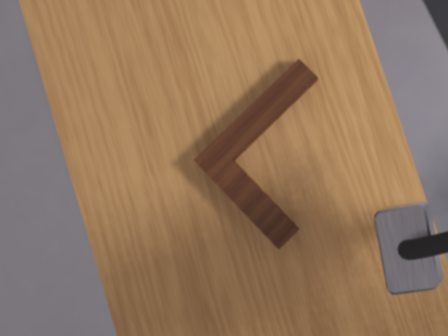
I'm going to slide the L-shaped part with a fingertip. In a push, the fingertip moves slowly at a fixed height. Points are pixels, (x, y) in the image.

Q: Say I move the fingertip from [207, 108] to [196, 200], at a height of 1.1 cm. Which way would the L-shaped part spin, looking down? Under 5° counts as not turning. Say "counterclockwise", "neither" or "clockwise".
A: counterclockwise
